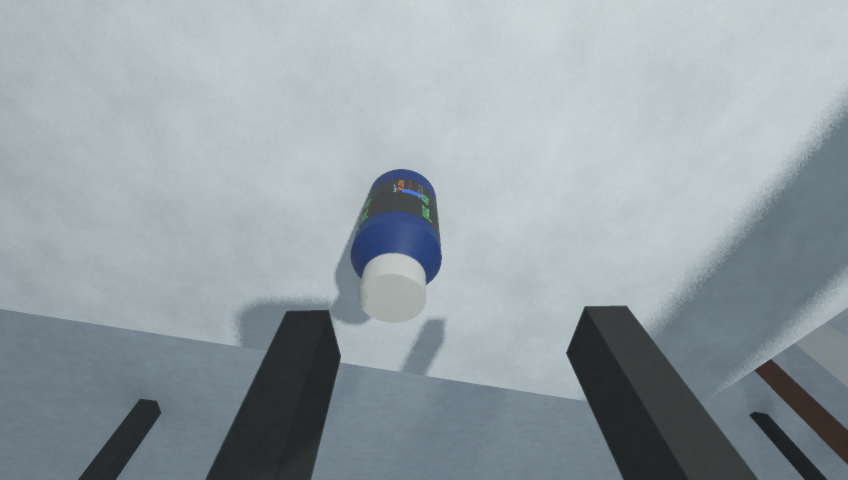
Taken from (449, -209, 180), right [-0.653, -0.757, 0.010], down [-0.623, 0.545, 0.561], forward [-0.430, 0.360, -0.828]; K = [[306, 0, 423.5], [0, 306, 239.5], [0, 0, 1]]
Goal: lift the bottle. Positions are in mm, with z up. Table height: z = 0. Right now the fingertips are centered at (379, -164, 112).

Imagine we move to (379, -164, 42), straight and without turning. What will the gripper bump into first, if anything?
The bottle
